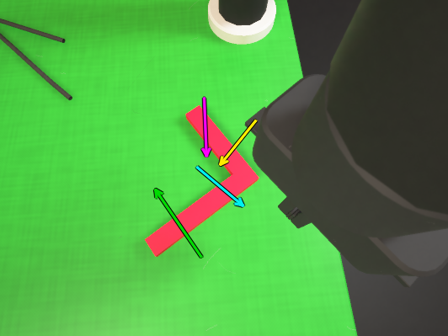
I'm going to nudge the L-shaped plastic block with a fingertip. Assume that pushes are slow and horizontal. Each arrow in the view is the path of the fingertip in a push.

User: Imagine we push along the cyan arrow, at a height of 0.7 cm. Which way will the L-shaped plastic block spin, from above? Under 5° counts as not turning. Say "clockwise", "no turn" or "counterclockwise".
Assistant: no turn
